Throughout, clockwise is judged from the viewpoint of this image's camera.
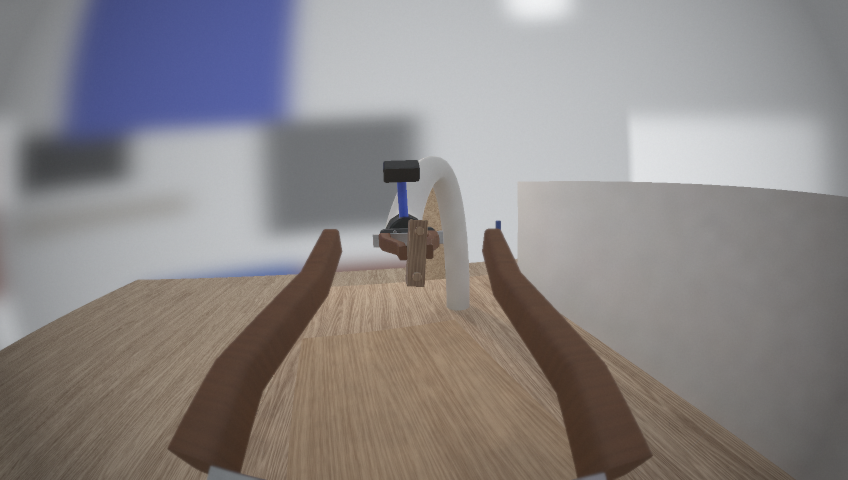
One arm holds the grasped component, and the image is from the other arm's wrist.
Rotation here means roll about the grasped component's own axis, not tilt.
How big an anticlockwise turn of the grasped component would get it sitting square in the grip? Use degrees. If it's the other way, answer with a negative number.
5.8

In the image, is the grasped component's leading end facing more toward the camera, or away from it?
toward
